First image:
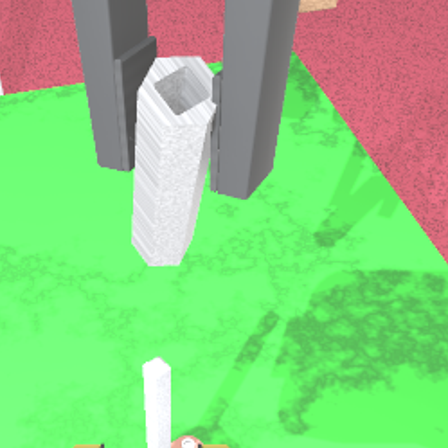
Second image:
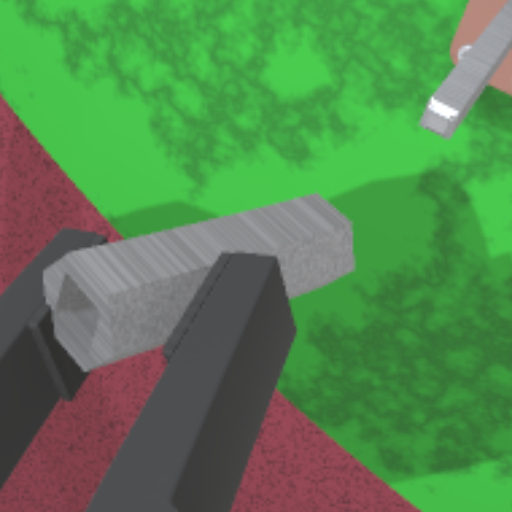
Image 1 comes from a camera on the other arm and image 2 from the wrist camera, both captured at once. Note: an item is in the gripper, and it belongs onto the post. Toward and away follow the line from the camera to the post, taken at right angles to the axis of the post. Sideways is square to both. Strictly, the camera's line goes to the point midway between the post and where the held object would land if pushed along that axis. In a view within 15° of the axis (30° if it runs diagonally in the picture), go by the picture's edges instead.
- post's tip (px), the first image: [156, 364]
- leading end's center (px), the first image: [161, 242]
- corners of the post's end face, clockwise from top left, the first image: [144, 362], [158, 354], [169, 365], [155, 373]
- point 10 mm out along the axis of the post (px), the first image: [156, 340]
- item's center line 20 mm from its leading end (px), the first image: [168, 187]
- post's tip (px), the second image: [437, 122]
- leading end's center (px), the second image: [321, 239]
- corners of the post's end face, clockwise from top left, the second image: [429, 104], [454, 117], [445, 139], [420, 127]
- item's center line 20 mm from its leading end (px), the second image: [224, 270]
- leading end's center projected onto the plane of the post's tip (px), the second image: [420, 112]
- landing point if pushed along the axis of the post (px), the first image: [163, 371]
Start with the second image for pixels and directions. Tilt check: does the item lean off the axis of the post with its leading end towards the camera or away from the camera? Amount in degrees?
4° away
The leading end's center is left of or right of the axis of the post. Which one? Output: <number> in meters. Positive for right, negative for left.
-0.0035
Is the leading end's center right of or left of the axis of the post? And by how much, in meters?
0.0035 m left
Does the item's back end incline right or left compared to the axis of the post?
left
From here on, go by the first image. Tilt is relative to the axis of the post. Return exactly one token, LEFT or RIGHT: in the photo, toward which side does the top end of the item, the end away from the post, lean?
RIGHT
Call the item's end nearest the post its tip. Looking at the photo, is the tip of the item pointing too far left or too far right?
It's pointing too far left.
